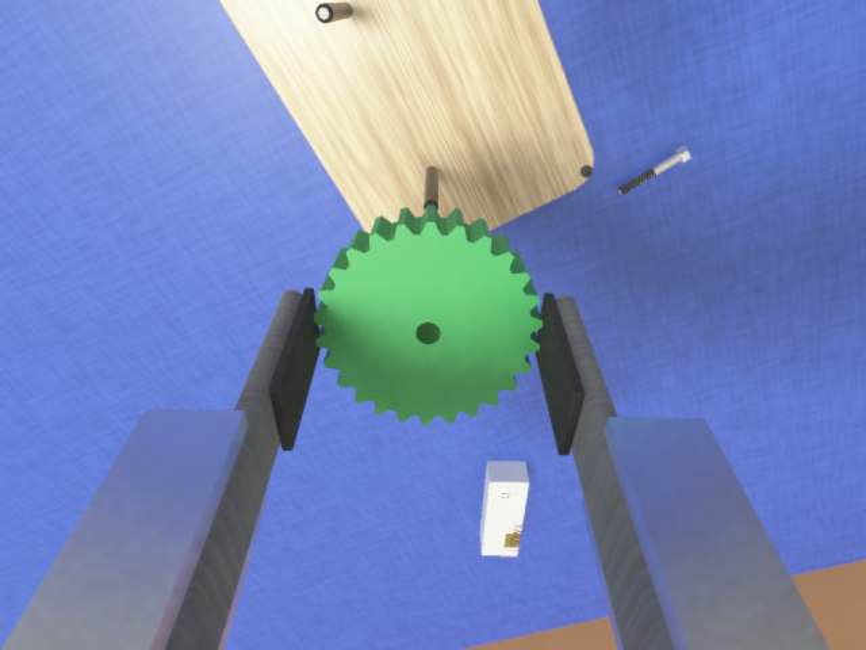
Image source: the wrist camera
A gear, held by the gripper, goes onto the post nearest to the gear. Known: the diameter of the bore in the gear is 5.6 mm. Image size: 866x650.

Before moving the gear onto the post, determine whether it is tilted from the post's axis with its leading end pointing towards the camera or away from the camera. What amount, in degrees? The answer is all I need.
away, 4 degrees
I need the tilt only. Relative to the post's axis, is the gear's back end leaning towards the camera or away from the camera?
towards
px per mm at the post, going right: 2.8
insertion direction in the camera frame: [0.00, -0.52, 0.85]
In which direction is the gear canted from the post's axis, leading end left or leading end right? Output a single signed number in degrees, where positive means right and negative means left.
0
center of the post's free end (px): [431, 208]
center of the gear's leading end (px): [428, 308]
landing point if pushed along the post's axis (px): [430, 210]
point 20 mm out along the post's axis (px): [430, 229]
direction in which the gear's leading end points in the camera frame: [0.00, -0.46, 0.89]
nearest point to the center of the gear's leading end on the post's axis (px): [429, 304]
